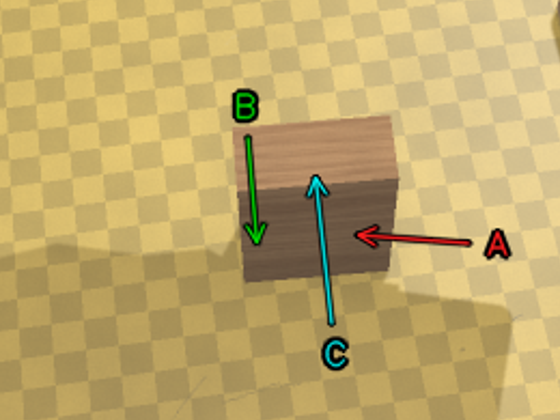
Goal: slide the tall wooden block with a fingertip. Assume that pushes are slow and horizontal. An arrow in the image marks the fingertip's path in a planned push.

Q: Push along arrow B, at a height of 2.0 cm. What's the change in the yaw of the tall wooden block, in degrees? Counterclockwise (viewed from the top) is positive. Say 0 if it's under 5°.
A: 38

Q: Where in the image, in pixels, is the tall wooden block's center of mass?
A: (314, 202)
